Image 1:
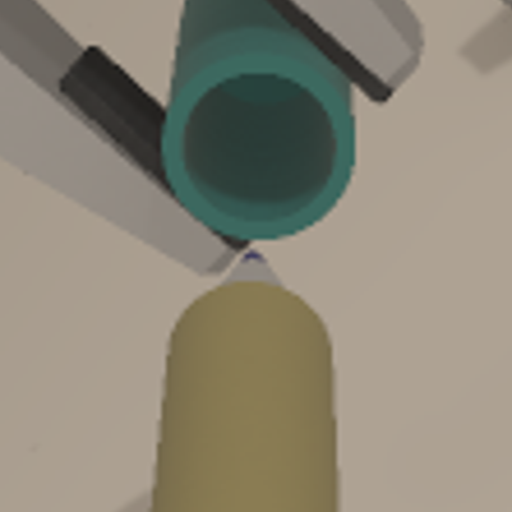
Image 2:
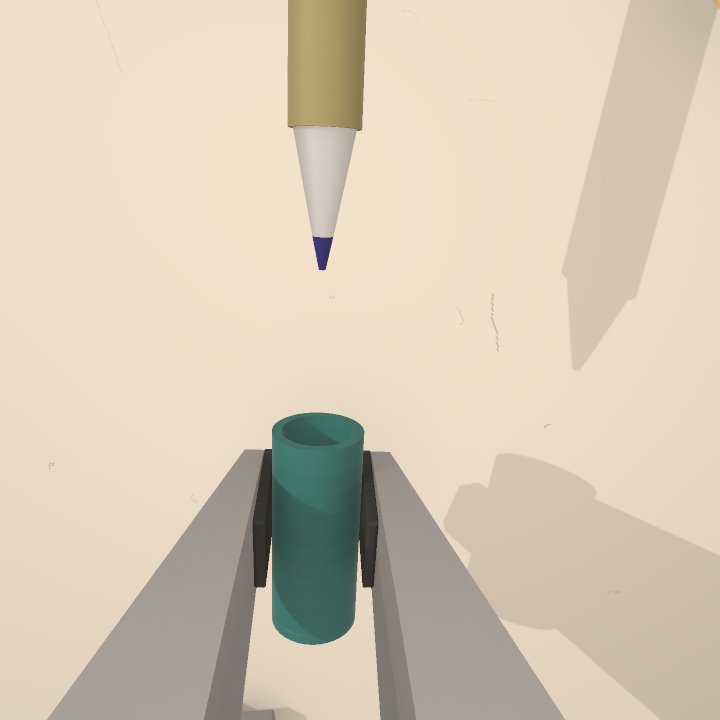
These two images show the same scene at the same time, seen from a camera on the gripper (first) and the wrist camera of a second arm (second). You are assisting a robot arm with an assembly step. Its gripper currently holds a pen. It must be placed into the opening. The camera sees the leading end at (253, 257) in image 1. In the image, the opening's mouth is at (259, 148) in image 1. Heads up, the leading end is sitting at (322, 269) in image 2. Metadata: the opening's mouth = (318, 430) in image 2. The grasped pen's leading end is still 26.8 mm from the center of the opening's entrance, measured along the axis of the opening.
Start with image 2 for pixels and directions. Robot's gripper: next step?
It's lined up and straight, so push it straight in.

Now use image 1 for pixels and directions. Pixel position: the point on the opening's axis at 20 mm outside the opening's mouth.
(255, 228)

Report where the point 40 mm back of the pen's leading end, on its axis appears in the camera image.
(246, 483)

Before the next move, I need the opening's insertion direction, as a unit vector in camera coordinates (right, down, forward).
[-0.02, -0.42, 0.91]

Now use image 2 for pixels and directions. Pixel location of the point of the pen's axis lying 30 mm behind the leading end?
(326, 51)

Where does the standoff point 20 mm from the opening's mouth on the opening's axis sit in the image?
(321, 312)

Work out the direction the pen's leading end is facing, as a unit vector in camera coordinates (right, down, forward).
[-0.04, 0.95, 0.30]

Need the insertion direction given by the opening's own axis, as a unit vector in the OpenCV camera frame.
[-0.04, 0.95, 0.31]

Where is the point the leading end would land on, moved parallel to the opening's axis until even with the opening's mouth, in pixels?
(318, 430)

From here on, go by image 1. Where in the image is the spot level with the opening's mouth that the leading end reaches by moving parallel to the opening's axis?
(258, 146)

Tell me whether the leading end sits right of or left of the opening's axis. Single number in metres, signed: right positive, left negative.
-0.0001

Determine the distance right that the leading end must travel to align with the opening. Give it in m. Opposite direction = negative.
0.0001

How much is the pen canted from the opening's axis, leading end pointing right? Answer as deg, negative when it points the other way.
0
